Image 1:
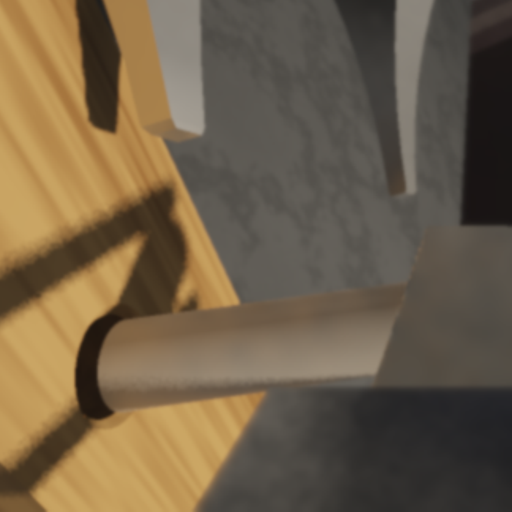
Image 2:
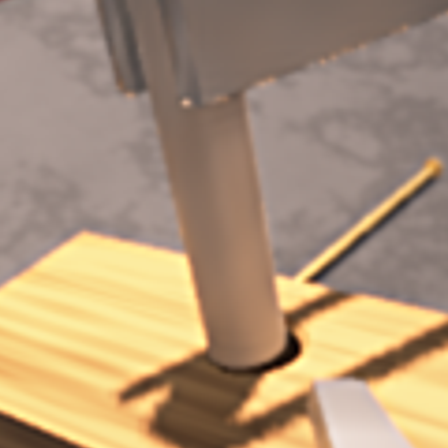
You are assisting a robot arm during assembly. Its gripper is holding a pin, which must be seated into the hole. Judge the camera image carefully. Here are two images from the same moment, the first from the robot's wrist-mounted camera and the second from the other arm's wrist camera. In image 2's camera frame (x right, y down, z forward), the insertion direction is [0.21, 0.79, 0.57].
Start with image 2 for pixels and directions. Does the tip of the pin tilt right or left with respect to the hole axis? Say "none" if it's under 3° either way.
none
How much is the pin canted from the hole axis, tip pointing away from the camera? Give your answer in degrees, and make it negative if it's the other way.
1
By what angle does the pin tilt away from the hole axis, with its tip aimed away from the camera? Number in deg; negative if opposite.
1
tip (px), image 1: (126, 364)
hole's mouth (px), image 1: (116, 364)
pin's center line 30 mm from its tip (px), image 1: (354, 333)
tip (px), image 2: (246, 343)
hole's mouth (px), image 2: (256, 344)
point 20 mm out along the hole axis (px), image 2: (238, 221)
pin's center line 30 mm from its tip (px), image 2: (208, 153)
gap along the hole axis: 0 mm
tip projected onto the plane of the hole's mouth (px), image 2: (246, 345)
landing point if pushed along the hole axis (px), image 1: (123, 365)
